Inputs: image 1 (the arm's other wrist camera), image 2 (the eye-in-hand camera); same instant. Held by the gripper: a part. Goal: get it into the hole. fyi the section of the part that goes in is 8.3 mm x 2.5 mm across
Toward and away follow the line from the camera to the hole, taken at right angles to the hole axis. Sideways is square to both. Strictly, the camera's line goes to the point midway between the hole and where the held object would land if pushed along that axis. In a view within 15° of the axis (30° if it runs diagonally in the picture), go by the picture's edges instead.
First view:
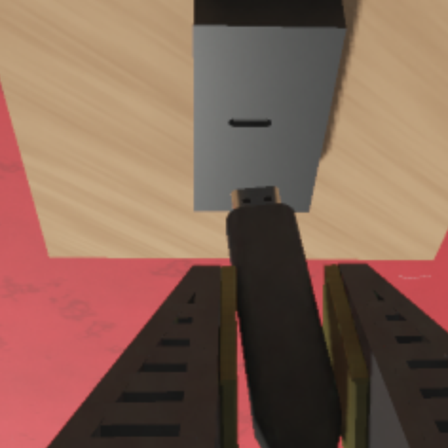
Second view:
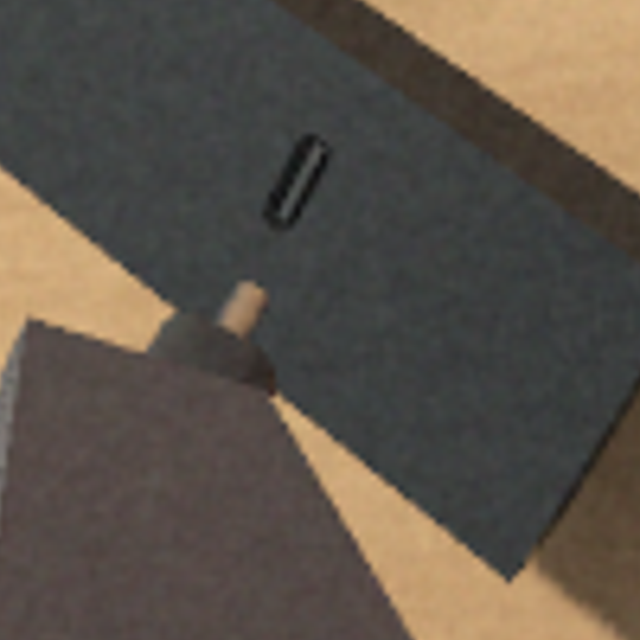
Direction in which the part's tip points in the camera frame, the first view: [-0.11, -0.56, 0.82]
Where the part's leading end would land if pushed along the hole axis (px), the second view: (365, 236)
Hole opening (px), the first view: (250, 122)

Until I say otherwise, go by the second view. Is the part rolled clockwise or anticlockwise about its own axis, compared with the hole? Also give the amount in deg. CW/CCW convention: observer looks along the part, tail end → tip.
Anticlockwise, 3°

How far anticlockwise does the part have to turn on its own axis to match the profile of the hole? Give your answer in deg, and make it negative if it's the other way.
-3
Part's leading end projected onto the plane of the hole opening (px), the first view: (251, 102)
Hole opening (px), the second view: (296, 184)
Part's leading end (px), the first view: (254, 191)

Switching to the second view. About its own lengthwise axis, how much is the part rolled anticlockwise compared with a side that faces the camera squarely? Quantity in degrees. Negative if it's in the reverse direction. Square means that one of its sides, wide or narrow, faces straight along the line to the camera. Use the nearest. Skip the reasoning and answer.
4
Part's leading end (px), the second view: (236, 332)

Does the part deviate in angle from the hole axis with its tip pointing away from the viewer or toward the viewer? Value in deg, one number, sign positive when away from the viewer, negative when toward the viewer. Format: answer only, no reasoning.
1

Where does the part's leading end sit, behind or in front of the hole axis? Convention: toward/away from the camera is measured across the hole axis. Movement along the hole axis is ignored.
In front

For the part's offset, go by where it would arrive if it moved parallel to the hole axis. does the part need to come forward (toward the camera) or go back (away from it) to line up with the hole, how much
back, 2.4 mm
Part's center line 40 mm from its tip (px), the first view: (294, 402)
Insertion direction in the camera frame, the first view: [-0.01, -0.74, 0.67]
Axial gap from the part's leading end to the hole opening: 19.9 mm
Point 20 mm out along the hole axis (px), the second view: (160, 272)

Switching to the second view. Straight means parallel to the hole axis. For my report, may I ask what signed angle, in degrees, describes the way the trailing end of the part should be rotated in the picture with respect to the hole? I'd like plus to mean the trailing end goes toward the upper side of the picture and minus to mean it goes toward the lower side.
+15°

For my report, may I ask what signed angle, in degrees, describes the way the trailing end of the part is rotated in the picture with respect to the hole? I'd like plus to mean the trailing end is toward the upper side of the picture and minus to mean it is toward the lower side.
-15°

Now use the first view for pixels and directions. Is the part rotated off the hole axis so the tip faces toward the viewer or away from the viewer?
Away
